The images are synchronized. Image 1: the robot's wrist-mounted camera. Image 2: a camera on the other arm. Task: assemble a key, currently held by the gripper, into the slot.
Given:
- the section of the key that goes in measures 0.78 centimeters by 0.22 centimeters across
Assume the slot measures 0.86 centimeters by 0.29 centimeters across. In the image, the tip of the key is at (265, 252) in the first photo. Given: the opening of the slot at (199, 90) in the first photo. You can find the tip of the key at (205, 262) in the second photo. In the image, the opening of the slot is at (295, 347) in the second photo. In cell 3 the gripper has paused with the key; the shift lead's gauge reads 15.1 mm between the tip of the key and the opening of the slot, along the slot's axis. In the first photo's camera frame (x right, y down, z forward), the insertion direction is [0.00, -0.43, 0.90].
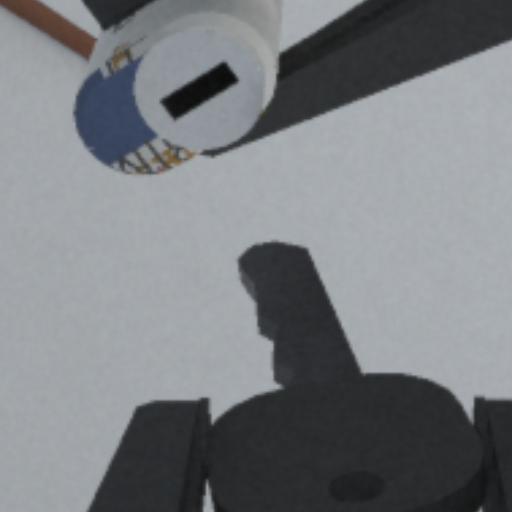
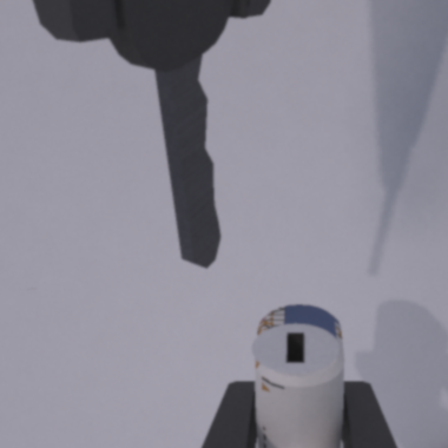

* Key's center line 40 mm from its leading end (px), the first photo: (340, 456)
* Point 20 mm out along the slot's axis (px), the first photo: (182, 177)
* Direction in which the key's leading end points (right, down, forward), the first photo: [-0.18, -0.31, 0.93]
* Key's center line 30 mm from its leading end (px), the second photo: (182, 64)
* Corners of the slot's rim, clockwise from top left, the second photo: (286, 332), (304, 332), (304, 363), (285, 363)
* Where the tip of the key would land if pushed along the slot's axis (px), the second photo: (211, 348)
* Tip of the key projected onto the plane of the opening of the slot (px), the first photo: (270, 183)
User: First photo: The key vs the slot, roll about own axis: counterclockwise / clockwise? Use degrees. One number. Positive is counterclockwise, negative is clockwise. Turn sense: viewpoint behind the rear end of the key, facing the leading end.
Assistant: -27
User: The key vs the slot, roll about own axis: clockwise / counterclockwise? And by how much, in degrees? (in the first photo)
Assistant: Clockwise, 27 deg
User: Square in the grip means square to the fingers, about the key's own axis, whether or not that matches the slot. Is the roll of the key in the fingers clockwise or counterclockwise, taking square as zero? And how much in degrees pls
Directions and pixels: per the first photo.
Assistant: Counterclockwise, 6 deg
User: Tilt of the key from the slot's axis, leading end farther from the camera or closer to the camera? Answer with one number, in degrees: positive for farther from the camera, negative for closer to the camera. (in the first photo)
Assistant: 9
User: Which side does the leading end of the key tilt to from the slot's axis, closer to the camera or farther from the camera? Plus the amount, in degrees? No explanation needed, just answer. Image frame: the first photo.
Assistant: Farther, 9 deg
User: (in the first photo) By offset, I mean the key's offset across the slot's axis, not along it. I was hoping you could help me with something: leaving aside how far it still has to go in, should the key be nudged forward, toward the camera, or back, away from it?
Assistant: forward
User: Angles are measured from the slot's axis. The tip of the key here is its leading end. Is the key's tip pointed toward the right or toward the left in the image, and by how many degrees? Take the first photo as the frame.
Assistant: Toward the left, 9°
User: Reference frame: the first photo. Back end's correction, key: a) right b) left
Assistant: b
